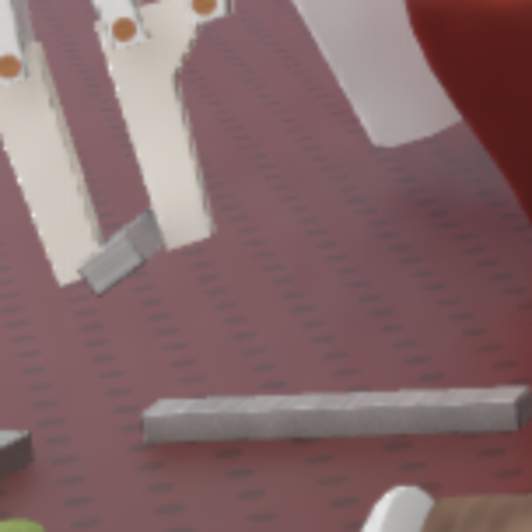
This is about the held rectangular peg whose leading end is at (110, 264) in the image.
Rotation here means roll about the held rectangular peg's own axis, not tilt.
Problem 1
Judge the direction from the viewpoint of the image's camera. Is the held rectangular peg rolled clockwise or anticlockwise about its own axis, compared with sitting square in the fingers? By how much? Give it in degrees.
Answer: 18° anticlockwise
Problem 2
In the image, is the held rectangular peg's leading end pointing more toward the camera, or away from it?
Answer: toward
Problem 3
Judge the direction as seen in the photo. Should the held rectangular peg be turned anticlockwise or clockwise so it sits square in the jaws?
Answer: clockwise
